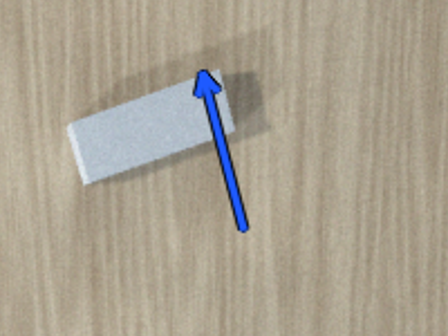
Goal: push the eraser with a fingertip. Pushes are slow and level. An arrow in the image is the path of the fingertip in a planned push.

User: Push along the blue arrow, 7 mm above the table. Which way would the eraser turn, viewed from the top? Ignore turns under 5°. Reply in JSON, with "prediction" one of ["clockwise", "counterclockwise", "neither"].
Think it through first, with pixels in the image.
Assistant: The push goes from (243, 228) to (203, 74).
In the image, it goes mostly up.
The center of mass is at (149, 129).
The push's line passes right of the center of mass.
Pushing up, right of the center of mass, turns it counterclockwise.
Answer: {"prediction": "counterclockwise"}
